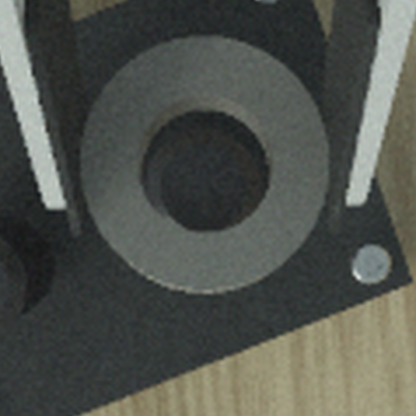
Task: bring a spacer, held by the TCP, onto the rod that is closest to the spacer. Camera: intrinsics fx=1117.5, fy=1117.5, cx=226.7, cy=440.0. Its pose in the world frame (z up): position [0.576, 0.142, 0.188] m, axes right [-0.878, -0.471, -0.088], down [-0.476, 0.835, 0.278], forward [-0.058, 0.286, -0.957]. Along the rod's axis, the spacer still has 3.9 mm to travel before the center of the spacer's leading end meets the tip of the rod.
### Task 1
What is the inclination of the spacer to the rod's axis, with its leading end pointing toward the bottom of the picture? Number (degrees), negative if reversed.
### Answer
8.6
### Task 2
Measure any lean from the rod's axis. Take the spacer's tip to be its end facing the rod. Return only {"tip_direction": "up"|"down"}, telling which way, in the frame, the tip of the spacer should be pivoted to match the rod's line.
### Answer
{"tip_direction": "up"}
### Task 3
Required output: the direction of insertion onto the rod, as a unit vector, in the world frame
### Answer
[0.08, 0.09, -0.99]
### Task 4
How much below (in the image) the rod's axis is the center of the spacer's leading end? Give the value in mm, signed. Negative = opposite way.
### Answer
-1.8
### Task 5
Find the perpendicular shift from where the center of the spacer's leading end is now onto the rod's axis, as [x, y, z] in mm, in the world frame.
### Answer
[-0.6, 1.7, 0.1]
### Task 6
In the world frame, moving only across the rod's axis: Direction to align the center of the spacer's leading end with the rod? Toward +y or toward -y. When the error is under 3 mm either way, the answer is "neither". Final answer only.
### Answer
neither
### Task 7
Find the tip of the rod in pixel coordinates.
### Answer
(203, 188)
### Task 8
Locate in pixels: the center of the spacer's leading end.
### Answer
(205, 174)
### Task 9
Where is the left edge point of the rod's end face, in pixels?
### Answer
(160, 188)
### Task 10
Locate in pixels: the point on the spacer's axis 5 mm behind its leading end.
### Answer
(205, 168)
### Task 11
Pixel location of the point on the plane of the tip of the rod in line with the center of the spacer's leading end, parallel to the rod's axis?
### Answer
(205, 174)
